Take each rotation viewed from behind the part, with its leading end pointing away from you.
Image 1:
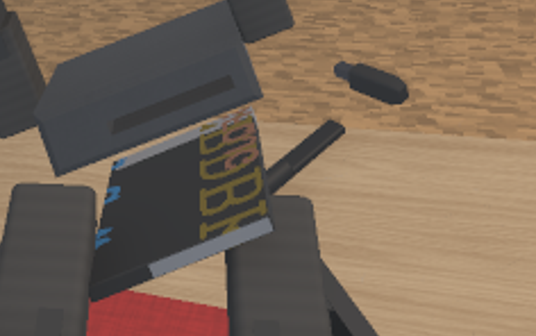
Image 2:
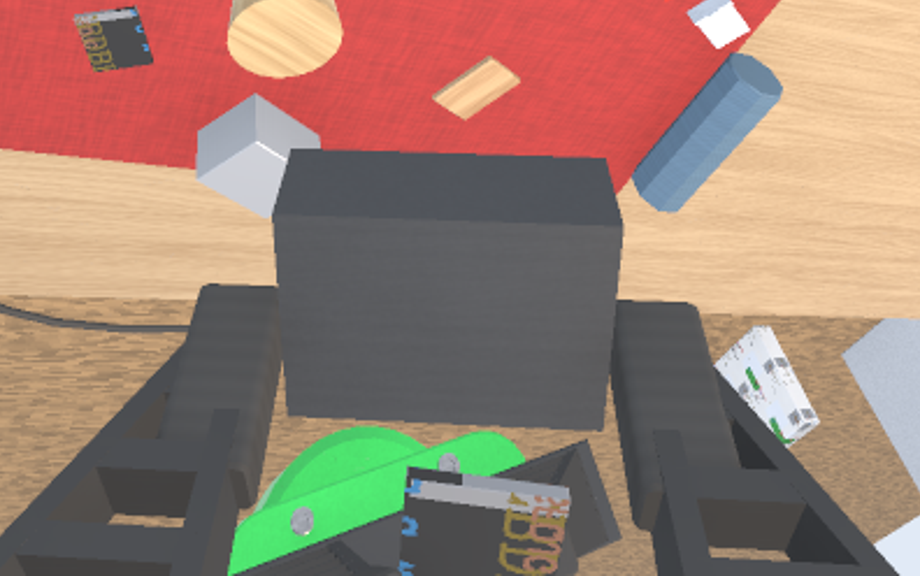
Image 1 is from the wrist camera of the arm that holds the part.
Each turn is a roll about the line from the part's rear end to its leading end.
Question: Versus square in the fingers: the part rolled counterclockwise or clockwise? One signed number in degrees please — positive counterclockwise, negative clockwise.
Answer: 25
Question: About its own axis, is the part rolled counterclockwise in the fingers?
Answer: Yes
